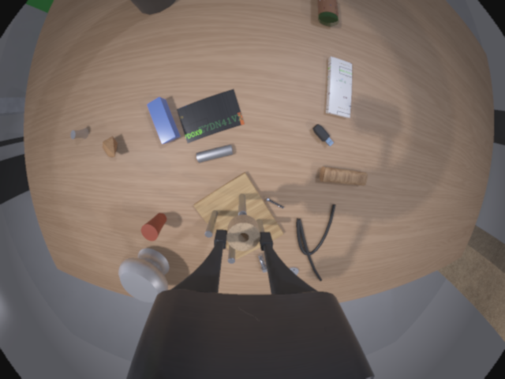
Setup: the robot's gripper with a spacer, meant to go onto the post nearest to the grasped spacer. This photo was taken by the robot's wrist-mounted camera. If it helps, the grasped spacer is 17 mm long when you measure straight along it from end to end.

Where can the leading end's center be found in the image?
[243, 228]
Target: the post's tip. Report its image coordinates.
[242, 215]
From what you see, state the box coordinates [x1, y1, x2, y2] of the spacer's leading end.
[227, 214, 258, 241]
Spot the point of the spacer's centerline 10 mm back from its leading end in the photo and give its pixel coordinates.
[243, 233]
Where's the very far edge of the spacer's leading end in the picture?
[243, 241]
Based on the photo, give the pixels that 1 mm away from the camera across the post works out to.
0.8
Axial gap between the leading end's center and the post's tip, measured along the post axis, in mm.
Hard to tell from this far: about 14 to 36 mm. A closer look would settle it.
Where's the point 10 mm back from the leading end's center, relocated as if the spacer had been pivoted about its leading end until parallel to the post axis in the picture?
[243, 233]
